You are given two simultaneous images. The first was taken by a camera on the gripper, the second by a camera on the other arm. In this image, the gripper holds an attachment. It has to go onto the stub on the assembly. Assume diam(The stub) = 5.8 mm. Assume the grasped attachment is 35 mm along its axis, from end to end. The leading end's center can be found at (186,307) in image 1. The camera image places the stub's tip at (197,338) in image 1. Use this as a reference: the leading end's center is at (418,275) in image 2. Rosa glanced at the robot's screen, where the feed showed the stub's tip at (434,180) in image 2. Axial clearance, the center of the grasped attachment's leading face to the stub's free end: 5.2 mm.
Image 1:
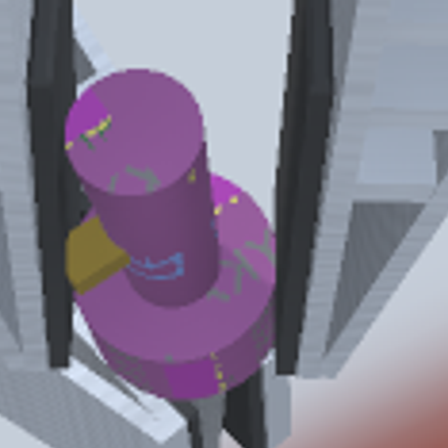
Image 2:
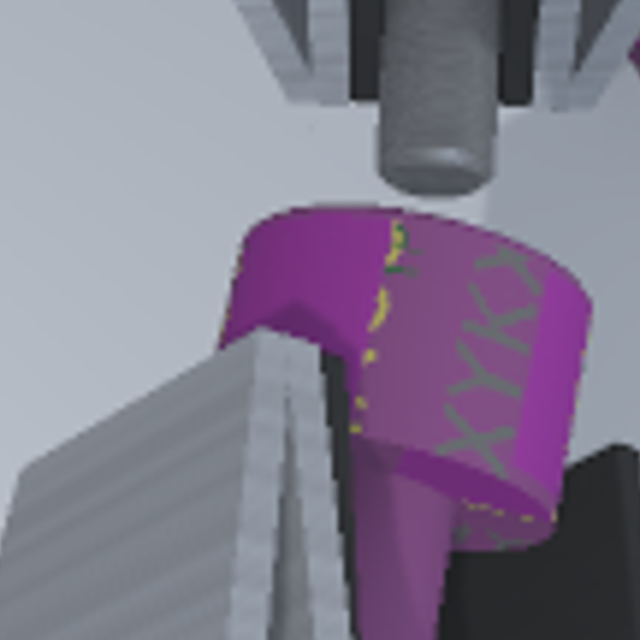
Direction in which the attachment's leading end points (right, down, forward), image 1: [0.08, 0.33, 0.94]
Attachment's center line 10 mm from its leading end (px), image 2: (374,479)
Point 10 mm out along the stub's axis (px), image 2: (425,380)
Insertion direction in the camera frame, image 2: [0.03, -0.90, 0.44]
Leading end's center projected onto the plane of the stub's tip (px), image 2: (423,171)
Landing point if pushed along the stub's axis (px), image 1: (185,333)
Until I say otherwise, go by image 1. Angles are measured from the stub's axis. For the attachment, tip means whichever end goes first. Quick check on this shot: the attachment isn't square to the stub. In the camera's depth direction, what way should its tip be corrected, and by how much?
Toward the camera, 6°
